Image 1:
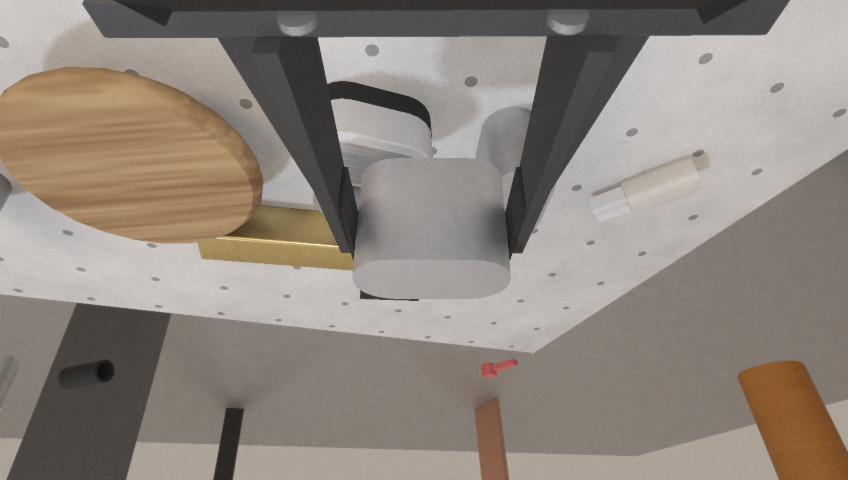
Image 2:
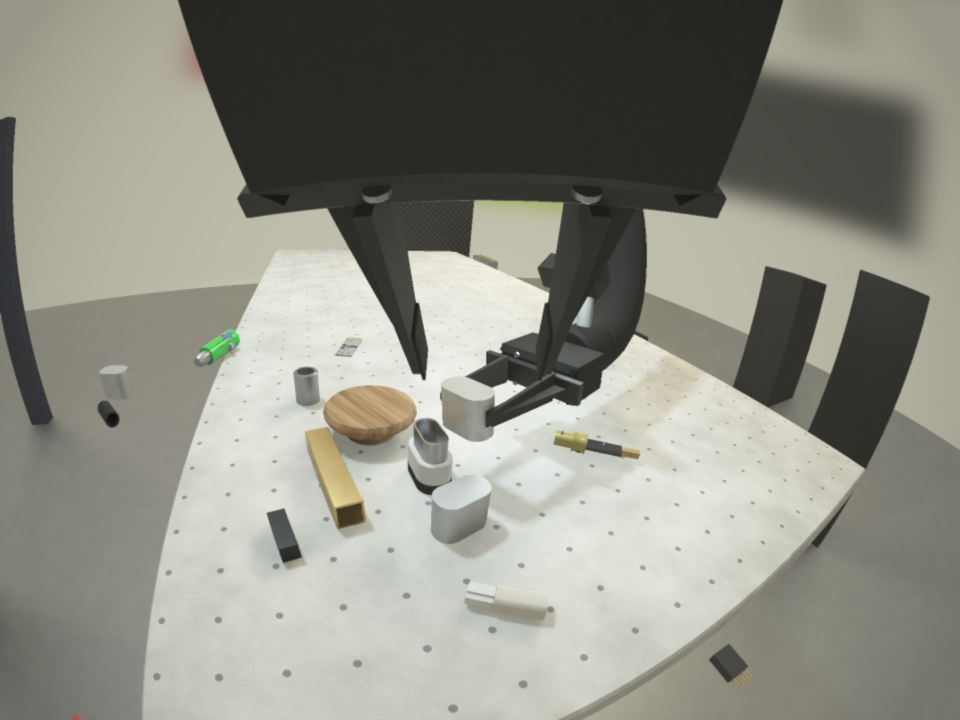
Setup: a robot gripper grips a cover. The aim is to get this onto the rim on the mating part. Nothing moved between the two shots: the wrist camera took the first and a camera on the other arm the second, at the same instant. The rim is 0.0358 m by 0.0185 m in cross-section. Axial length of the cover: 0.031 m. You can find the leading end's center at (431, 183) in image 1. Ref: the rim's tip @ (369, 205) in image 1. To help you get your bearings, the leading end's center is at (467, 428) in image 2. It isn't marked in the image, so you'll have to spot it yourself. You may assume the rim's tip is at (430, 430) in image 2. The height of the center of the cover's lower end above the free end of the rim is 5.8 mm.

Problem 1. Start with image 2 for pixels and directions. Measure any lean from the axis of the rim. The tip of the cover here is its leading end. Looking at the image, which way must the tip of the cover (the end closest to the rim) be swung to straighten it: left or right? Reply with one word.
left
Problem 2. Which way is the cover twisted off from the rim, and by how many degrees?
Counterclockwise, 20°
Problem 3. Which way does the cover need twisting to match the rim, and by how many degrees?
Clockwise, 20°
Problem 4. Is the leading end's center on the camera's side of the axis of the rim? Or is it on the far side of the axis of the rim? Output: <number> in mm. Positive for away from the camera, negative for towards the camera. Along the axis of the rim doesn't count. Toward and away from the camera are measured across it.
-2.4
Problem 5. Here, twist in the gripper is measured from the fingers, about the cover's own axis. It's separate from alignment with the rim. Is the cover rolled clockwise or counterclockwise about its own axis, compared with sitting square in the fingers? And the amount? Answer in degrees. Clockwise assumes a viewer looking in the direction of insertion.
0°
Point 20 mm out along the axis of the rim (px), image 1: (368, 258)
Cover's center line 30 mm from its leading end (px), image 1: (431, 277)
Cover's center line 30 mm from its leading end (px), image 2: (467, 389)
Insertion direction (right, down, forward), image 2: [-0.09, 0.92, 0.39]
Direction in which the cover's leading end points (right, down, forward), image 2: [-0.01, 0.92, 0.39]
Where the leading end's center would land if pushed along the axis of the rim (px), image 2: (466, 435)
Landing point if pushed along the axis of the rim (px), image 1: (430, 168)
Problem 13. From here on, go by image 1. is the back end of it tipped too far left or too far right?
left
